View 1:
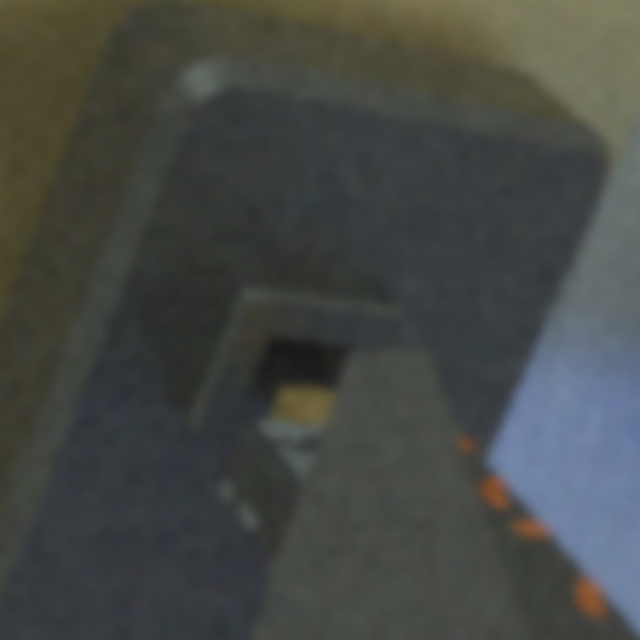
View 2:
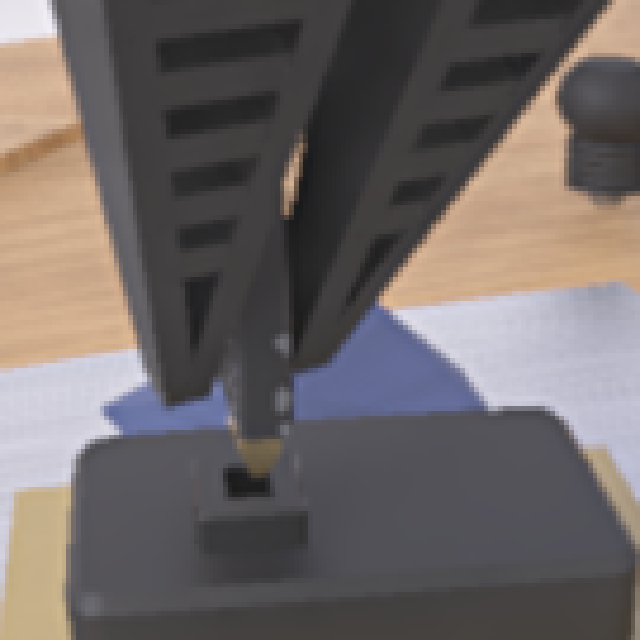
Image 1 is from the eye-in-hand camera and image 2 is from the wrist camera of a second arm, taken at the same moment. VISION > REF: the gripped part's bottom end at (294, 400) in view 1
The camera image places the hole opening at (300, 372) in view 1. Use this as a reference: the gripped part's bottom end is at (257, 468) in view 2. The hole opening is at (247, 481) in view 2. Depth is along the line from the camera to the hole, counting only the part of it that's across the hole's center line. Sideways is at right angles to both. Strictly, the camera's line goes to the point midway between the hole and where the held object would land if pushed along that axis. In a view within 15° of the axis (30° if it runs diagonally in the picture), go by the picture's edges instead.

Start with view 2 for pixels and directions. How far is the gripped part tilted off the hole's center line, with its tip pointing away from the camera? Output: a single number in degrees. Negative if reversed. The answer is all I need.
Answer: 0
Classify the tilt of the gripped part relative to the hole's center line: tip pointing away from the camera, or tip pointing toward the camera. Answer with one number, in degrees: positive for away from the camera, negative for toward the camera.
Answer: 0
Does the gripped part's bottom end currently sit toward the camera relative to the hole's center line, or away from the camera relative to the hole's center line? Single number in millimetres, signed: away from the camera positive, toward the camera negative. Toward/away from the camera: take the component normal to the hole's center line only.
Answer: -1
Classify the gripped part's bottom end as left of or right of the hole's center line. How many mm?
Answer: Right, 1 mm
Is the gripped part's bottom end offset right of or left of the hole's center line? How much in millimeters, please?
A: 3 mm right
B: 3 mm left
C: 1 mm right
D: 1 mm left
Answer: C
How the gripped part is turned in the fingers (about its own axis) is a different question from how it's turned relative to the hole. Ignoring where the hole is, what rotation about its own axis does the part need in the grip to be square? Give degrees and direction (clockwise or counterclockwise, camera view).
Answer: 20° counterclockwise
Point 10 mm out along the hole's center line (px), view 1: (374, 462)
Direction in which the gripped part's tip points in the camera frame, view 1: [-0.46, -0.40, 0.79]
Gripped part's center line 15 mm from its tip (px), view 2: (250, 315)
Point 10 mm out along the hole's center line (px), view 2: (242, 382)
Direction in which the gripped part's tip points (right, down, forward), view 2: [0.03, 0.85, 0.52]
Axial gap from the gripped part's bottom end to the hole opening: 2 mm
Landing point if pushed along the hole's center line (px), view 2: (258, 484)
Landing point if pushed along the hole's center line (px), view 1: (282, 385)
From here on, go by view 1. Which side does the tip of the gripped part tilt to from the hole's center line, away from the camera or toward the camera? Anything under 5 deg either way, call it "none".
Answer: none
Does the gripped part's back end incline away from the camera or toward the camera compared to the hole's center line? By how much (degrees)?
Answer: 0 deg
